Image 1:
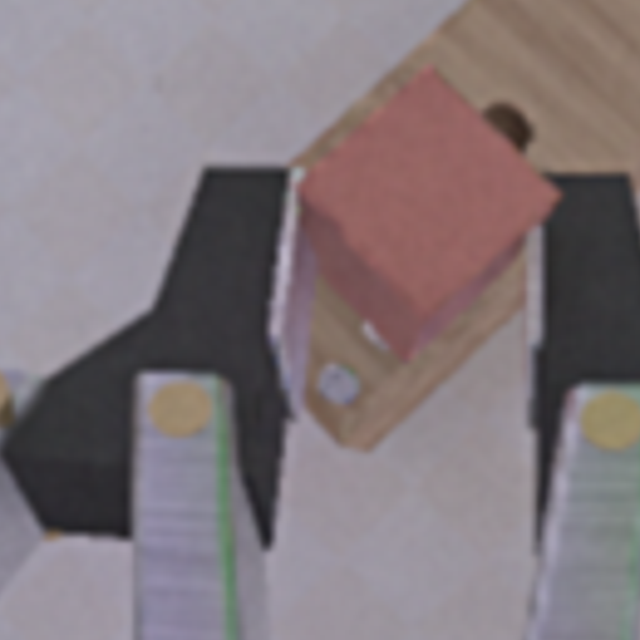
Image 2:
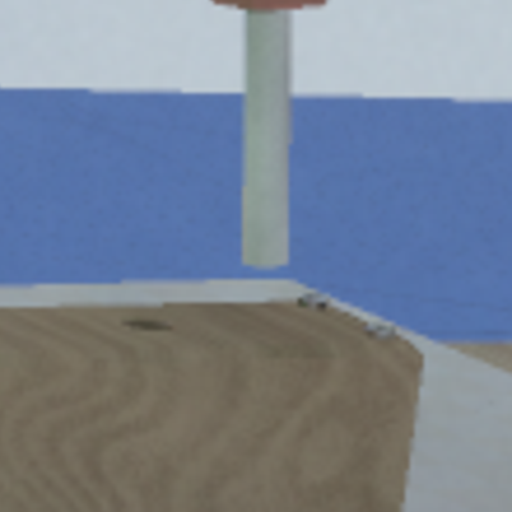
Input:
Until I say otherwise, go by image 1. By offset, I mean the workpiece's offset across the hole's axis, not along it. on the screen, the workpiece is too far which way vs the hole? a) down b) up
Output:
a

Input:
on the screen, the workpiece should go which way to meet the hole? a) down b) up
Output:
b

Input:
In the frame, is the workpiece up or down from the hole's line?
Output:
It's down from the line in the frame.

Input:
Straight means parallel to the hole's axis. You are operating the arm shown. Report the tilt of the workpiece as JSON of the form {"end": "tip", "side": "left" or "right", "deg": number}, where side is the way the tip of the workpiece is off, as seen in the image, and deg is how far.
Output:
{"end": "tip", "side": "left", "deg": 6}

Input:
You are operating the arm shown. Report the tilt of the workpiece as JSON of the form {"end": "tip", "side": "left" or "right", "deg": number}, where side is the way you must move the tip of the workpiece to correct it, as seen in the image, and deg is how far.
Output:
{"end": "tip", "side": "right", "deg": 6}

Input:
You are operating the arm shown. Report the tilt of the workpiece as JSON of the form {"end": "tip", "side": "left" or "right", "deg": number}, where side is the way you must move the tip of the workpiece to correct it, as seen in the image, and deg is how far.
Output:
{"end": "tip", "side": "right", "deg": 6}

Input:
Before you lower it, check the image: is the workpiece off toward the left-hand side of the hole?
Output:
Yes

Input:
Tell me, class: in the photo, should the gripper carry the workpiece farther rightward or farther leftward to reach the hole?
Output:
It should carry it farther rightward.
